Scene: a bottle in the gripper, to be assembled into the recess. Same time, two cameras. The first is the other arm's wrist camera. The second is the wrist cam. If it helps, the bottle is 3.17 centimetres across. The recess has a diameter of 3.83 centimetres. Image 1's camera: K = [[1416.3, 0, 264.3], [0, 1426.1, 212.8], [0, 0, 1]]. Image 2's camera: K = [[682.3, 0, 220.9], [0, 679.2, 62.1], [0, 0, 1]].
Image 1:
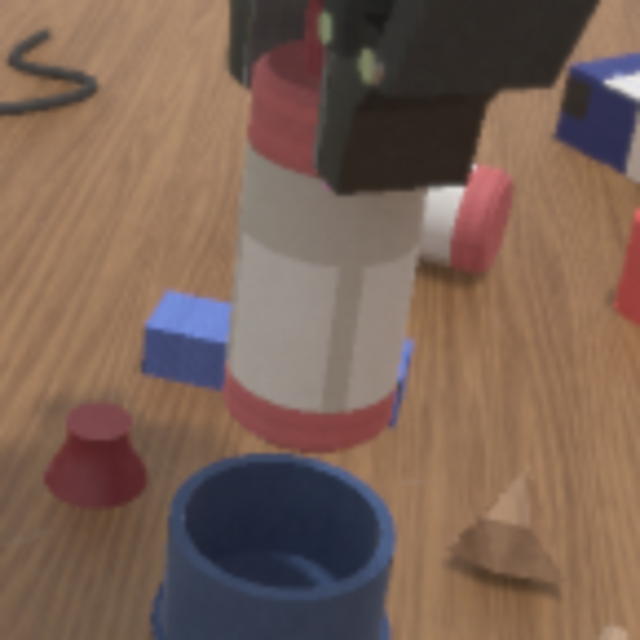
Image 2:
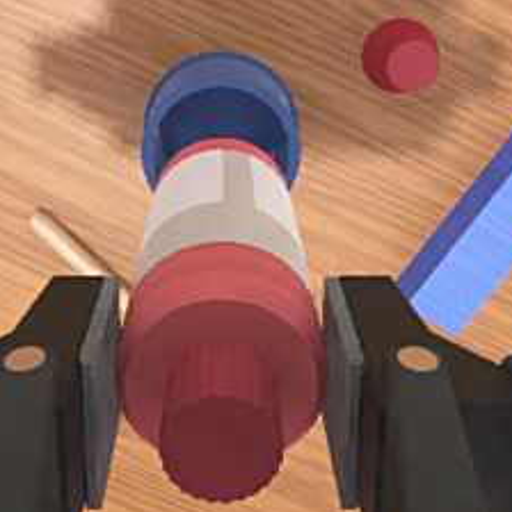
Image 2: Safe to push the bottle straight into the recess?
Yes. It's lined up and straight, so slide it straight in.
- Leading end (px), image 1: [306, 408]
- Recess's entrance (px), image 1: [282, 521]
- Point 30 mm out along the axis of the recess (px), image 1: [298, 390]
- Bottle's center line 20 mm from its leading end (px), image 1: [318, 315]
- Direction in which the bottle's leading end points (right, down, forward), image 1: [-0.09, 0.89, 0.44]
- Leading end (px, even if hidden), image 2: [221, 198]
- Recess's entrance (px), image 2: [220, 153]
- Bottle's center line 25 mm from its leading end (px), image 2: [221, 247]
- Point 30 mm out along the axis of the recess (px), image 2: [220, 197]
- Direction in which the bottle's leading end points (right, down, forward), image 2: [0.00, -0.21, 0.98]
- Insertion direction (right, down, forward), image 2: [0.00, -0.21, 0.98]
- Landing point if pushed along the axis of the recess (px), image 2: [221, 161]
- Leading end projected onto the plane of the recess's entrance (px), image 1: [293, 518]

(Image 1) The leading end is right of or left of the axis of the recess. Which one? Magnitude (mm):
1.9 mm right

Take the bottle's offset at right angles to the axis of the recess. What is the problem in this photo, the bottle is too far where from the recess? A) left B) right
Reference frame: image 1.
B
